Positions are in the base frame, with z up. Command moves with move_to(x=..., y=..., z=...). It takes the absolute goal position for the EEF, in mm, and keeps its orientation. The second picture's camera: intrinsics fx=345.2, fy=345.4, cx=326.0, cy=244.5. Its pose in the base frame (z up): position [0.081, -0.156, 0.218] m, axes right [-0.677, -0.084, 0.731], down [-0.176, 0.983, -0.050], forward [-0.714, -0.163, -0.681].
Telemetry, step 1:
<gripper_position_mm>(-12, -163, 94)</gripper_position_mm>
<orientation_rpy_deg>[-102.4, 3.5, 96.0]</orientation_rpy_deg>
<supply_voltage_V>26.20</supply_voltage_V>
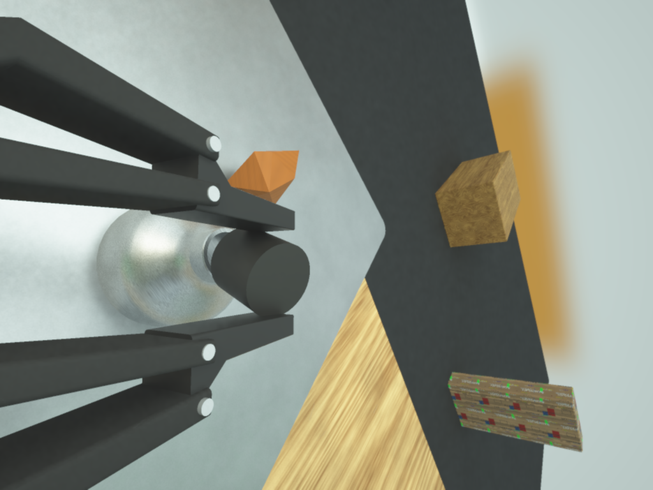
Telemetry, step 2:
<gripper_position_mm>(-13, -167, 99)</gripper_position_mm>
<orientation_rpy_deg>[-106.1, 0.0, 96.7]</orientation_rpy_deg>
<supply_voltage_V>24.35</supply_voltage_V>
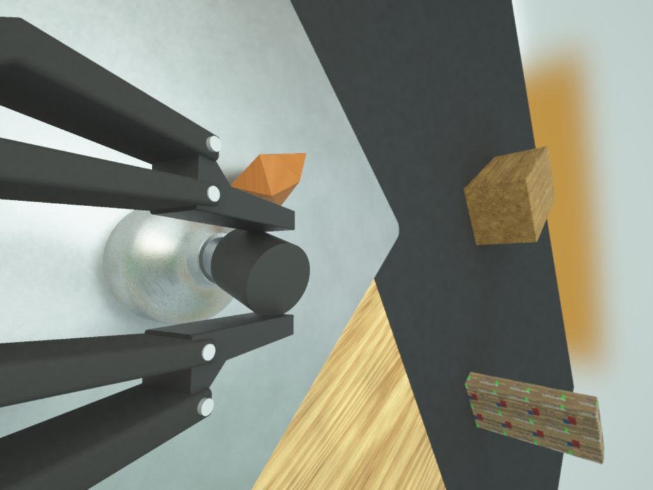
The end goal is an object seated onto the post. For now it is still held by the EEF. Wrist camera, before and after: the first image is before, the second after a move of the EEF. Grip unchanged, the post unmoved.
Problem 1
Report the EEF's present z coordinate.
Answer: 99

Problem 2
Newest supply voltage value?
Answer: 24.35 V

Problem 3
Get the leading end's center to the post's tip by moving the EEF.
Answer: move_to(x=-14, y=-168, z=81)

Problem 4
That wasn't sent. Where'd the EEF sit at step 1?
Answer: (-12, -163, 94)
